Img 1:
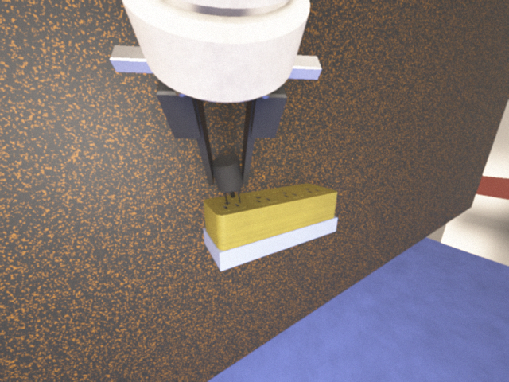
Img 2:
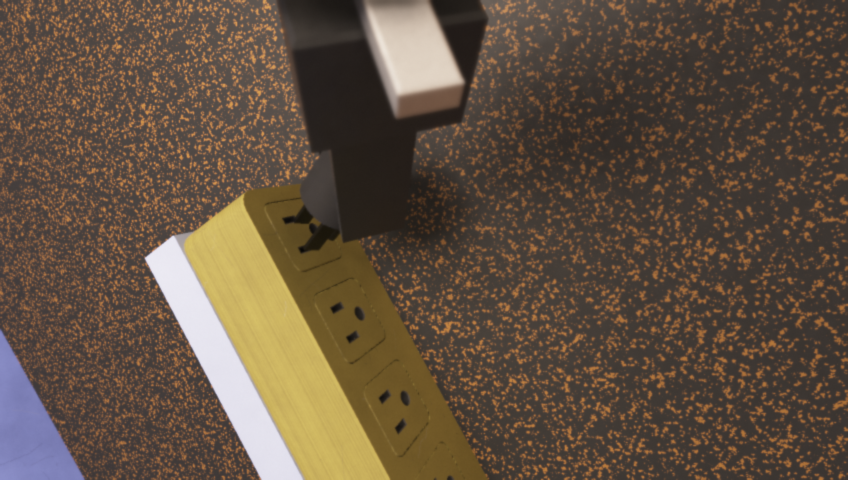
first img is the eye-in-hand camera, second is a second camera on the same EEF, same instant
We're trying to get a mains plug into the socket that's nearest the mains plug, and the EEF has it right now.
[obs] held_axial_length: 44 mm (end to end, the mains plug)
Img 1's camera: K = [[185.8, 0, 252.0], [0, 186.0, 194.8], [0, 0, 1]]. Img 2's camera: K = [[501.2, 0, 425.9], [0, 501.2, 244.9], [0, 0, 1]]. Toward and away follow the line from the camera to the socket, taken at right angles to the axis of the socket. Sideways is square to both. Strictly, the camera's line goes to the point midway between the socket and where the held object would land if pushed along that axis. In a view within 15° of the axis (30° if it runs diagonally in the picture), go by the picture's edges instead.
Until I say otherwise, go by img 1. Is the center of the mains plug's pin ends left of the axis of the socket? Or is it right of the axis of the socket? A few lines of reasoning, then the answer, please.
Tip at (233,199), socket at (229,204)
Gap along the axis ≈ 4.9 mm
Pushed straight in, it lands at (233,204)
Its miss has a component of 4.3 px right
Scale that way ≈ 0.96 px/mm
Offset = 4.3 / 0.96 = 4.5 mm
So: Right
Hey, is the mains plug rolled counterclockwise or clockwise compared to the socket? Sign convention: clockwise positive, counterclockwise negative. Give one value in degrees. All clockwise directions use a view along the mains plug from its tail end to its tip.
21
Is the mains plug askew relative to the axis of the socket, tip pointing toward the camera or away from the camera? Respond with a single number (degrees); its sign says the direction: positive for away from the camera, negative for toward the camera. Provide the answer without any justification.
15
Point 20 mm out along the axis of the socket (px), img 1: (228,186)
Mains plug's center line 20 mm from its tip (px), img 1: (230,183)
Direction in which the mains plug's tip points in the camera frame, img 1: [0.12, 0.84, 0.53]
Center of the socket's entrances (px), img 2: (305,232)
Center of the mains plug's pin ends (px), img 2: (317,236)
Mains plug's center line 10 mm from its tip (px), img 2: (329,220)
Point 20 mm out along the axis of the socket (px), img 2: (341,208)
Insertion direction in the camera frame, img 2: [-0.79, 0.44, 0.43]
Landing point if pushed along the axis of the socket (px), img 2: (308,242)
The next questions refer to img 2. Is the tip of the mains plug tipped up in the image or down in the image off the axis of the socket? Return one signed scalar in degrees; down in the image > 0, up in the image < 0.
15
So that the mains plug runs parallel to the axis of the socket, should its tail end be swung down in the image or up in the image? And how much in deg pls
15° down
